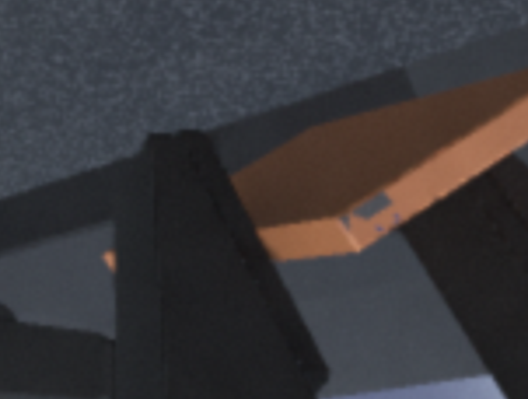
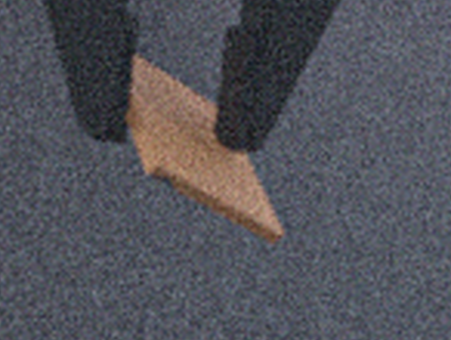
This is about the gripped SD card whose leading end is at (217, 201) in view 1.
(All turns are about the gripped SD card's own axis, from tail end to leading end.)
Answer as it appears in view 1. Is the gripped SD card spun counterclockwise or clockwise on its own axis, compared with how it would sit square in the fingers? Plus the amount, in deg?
26° counterclockwise
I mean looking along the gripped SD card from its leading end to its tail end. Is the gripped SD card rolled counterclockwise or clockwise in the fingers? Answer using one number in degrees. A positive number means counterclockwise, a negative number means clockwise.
-26
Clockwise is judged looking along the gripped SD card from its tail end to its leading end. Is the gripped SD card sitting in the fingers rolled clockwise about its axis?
No
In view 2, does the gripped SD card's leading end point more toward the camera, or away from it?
Toward
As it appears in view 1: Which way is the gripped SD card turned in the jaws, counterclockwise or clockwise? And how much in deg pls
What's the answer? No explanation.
26° counterclockwise
